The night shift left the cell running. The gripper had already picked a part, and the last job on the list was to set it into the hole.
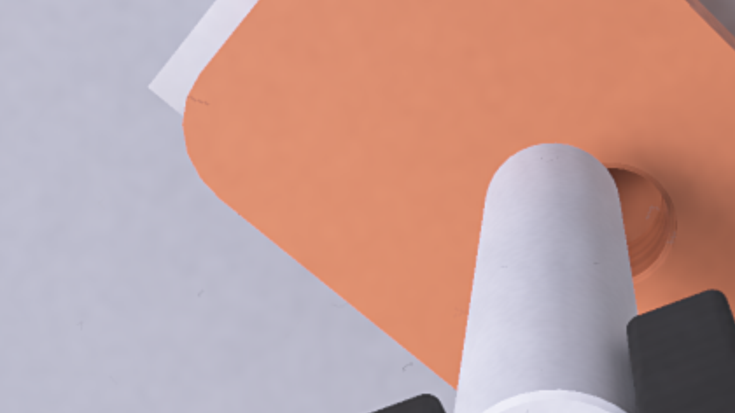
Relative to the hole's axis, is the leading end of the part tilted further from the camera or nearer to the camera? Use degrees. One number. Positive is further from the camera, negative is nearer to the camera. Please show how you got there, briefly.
If it were straight, the part would be seen about 19° from end-on
It's seen about 19° from end-on
Its back end leans 19 - 19 = 0°
Final answer: 0

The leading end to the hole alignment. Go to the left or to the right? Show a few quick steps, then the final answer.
Leading end at [552, 209], hole at [609, 228]
Gap along the axis ≈ 17.5 mm
Pushed straight in, it lands at [552, 166]
Its miss has a component of 52.7 px to the left
Scale that way ≈ 7.51 px/mm
Offset = 52.7 / 7.51 = 7.0 mm
Final answer: Right

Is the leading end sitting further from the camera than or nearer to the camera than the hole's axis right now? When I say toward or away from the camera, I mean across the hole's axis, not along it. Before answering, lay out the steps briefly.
Leading end at [552, 209], hole at [609, 228]
Gap along the axis ≈ 17.5 mm
Pushed straight in, it lands at [552, 166]
Its miss has a component of 66.8 px nearer to the camera
Scale that way ≈ 7.21 px/mm
Offset = 66.8 / 7.21 = 9.3 mm
Final answer: Nearer

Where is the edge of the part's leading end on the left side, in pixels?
[485, 214]

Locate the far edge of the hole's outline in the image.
[613, 284]

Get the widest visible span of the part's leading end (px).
135

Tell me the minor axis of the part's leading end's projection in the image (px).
128

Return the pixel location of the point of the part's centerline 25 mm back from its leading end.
[553, 289]

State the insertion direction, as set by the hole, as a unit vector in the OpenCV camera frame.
[0.00, -0.45, 0.89]

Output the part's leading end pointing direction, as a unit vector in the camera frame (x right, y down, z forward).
[0.00, -0.45, 0.89]
